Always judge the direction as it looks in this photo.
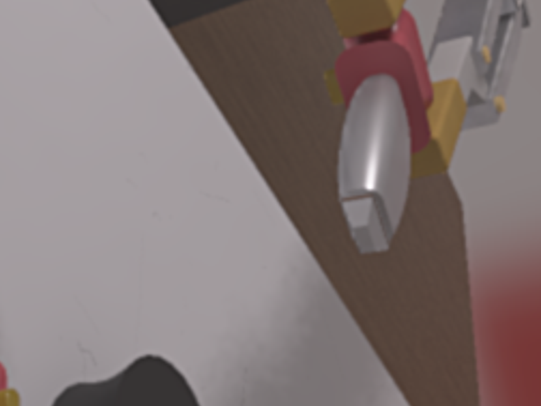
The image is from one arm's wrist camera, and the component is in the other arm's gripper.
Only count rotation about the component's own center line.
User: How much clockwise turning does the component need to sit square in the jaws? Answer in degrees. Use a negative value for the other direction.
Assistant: -6
